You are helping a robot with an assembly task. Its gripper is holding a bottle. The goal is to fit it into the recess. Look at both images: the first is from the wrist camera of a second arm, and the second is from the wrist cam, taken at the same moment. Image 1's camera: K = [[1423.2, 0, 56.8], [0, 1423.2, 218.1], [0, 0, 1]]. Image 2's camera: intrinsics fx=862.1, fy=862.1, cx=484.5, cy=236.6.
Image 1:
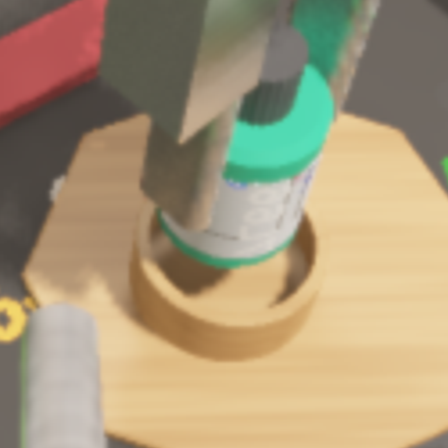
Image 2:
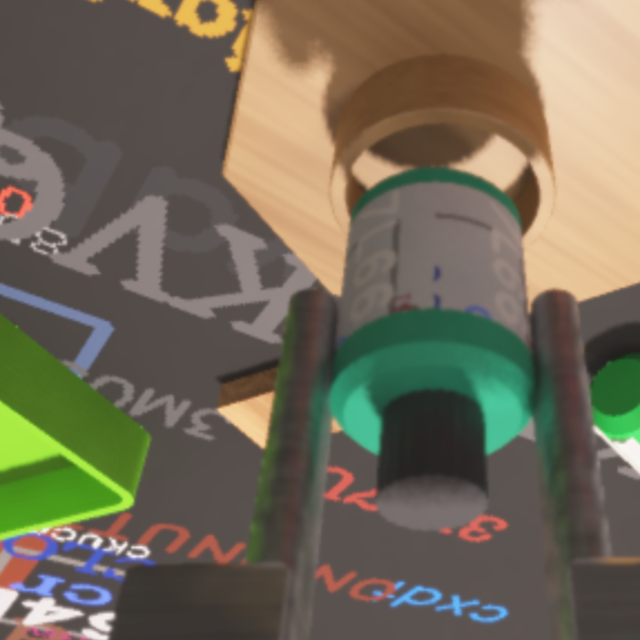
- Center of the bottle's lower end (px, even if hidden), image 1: (225, 212)
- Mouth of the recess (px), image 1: (232, 238)
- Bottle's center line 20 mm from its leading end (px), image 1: (241, 151)
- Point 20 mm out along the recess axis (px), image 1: (248, 181)
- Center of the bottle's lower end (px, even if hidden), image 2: (435, 223)
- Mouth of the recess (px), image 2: (443, 201)
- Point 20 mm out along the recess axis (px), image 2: (442, 290)
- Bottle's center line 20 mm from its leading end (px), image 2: (434, 320)
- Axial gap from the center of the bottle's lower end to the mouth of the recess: 8 mm
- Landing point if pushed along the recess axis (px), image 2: (436, 190)
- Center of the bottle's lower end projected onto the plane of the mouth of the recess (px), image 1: (219, 234)

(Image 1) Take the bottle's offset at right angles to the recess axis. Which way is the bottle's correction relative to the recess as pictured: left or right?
Right

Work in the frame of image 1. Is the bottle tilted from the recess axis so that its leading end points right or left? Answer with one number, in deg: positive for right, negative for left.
0
